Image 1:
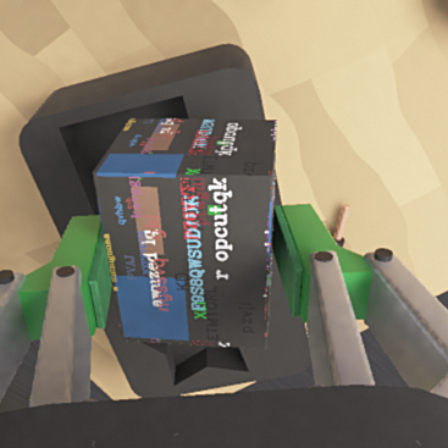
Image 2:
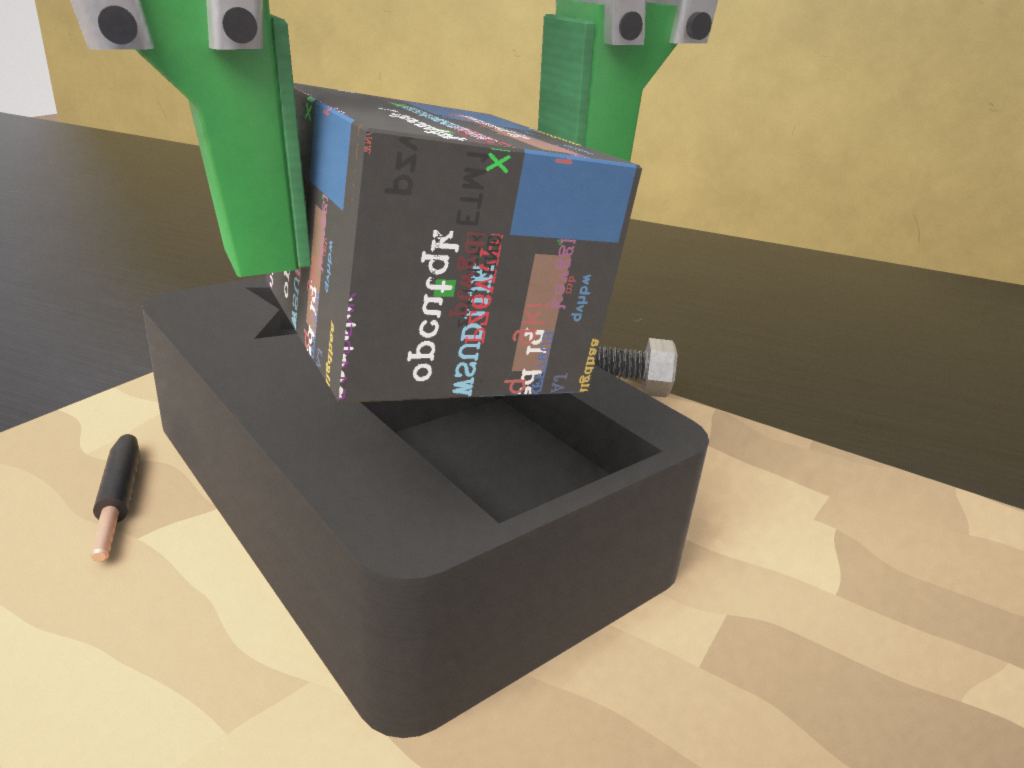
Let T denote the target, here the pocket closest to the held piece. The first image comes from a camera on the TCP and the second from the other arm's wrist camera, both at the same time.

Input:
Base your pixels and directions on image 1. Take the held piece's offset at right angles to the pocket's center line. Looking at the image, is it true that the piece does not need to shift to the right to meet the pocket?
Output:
Yes
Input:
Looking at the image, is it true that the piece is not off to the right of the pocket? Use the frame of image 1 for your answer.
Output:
No
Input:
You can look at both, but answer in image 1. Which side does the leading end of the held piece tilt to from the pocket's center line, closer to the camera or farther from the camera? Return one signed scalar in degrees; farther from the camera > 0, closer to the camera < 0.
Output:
-3
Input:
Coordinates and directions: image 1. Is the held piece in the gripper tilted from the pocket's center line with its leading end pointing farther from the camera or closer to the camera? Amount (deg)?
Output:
Closer, 3°
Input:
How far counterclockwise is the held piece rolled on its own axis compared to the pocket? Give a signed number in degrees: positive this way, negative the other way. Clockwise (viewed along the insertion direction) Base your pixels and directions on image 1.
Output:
-12
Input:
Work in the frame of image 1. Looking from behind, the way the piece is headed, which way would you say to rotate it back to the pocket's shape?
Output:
Counterclockwise.
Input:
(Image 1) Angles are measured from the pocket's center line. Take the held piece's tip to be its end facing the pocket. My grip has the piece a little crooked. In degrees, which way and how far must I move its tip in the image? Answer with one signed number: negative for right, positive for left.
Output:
7°
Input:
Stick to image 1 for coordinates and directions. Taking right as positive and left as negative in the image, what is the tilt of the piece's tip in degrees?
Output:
7°
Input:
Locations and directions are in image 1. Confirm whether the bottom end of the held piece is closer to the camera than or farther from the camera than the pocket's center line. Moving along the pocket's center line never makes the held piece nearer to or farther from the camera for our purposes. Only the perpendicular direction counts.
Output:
Closer
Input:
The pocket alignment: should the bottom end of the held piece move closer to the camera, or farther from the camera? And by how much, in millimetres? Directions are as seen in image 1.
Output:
Farther, 9.6 mm
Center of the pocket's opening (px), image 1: (144, 185)
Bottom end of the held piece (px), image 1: (206, 202)
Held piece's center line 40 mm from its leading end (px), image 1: (187, 267)
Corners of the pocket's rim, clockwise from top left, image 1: (58, 127), (182, 95), (221, 236), (113, 260)
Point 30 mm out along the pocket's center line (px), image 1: (136, 221)
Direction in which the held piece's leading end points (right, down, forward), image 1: [0.13, -0.60, 0.79]
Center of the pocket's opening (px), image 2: (501, 421)
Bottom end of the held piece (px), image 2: (414, 333)
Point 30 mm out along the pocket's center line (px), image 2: (511, 303)
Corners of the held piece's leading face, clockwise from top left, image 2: (265, 283), (462, 289), (587, 393), (338, 404)
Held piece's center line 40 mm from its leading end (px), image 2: (443, 124)
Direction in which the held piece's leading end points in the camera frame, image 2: [-0.18, 0.90, 0.39]
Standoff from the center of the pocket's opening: 28.3 mm
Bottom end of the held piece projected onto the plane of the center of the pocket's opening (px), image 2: (412, 453)
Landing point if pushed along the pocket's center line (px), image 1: (206, 169)
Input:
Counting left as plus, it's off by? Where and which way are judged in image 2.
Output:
19.8 mm
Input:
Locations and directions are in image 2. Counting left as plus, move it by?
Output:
-19.8 mm
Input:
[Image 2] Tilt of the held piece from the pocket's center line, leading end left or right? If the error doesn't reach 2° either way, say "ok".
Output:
Left
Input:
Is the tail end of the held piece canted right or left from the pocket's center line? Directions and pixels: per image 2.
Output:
Right
